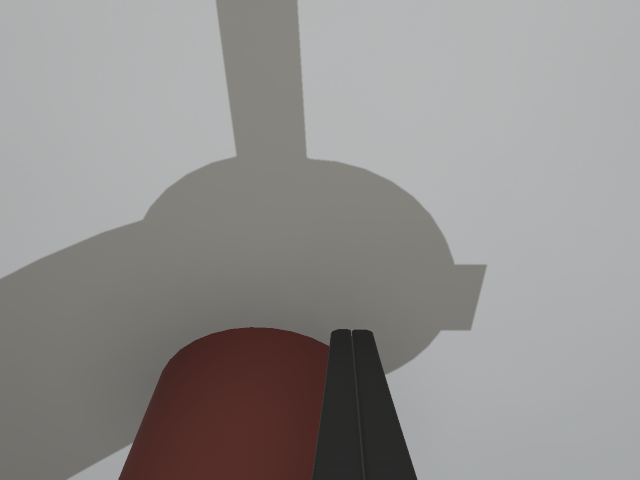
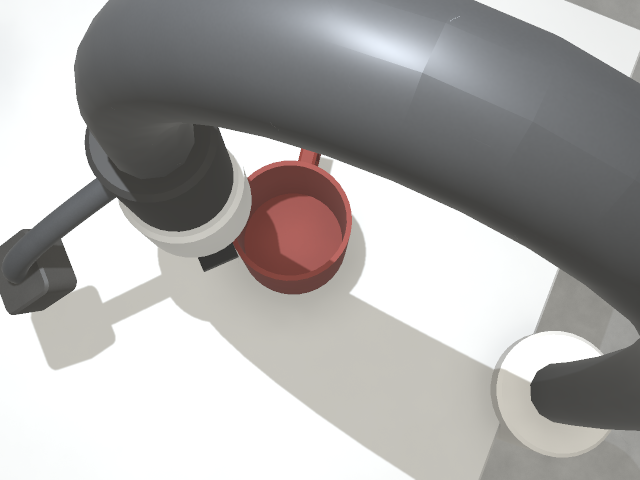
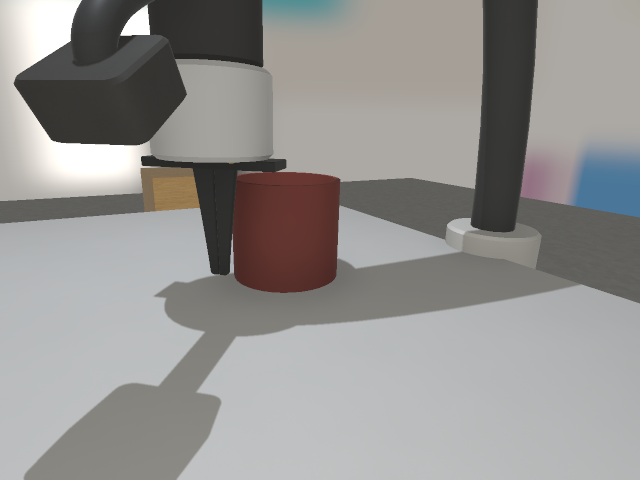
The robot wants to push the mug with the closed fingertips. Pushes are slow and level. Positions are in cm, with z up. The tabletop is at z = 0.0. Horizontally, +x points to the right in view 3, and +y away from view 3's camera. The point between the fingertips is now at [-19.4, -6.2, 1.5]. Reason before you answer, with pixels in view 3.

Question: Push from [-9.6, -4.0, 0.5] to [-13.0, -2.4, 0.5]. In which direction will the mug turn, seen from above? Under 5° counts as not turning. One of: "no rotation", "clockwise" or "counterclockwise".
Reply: Center of mass: [281, 233]
Path: [358, 279] to [314, 270]
The line of the push goes through the center of mass.
That leaves almost no lever to turn it.
Answer: no rotation
